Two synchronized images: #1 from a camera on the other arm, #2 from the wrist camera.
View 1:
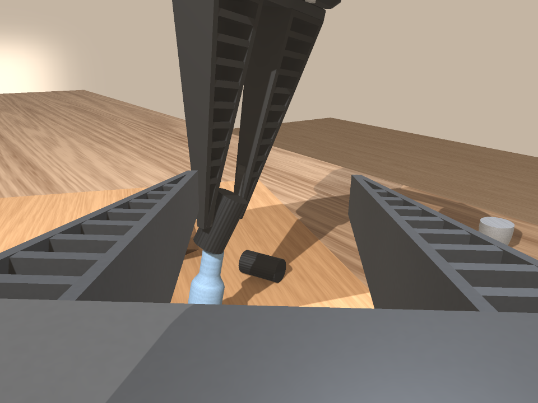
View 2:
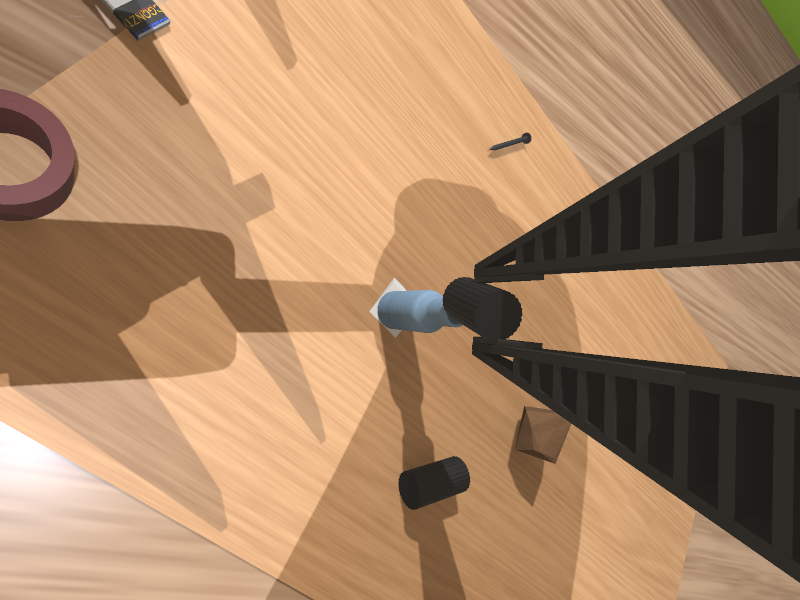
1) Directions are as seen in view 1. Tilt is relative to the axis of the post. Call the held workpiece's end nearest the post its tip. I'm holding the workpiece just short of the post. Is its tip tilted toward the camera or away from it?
Toward the camera.

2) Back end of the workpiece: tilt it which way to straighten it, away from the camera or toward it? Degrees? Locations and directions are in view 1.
Toward the camera, 2°

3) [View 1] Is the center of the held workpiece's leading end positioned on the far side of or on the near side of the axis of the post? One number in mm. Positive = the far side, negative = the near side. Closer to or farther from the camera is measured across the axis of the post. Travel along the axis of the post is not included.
-4.2
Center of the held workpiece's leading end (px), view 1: [208, 245]
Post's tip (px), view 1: [213, 250]
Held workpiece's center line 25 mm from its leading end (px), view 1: [228, 203]
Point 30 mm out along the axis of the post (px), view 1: [222, 196]
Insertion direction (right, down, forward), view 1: [-0.18, 0.94, 0.28]
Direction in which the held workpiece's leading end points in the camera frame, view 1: [-0.45, 0.87, 0.21]
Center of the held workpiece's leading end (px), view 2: [463, 298]
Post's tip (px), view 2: [457, 312]
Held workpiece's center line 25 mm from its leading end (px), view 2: [492, 313]
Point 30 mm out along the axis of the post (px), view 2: [508, 314]
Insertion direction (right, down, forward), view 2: [-0.46, 0.00, 0.89]
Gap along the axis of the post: 3.9 mm
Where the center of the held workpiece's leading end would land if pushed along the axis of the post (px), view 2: [457, 298]
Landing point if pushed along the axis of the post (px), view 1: [207, 252]

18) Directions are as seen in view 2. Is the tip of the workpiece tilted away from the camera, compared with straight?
Yes

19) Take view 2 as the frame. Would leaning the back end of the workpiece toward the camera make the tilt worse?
Yes

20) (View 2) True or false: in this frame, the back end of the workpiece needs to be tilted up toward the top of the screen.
True

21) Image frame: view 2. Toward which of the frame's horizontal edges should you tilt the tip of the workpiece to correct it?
Toward the bottom edge
